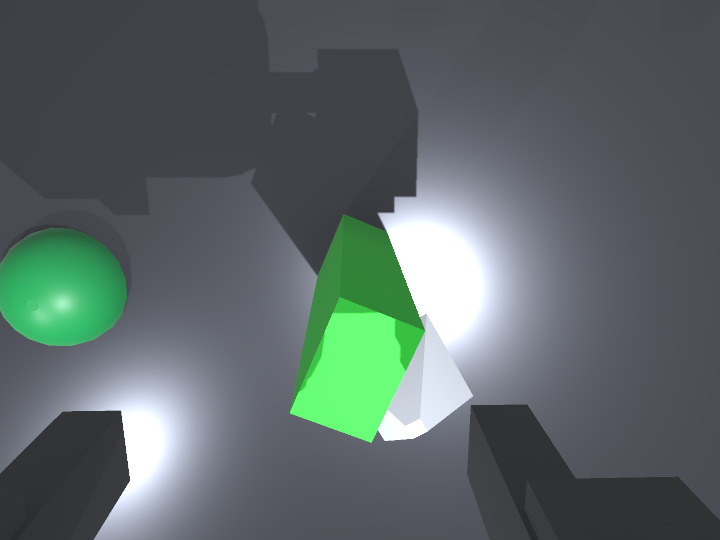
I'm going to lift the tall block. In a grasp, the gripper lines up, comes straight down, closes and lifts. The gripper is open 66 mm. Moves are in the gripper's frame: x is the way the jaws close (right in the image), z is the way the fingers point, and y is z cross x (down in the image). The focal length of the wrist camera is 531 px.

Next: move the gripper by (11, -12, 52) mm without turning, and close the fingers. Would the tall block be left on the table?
No
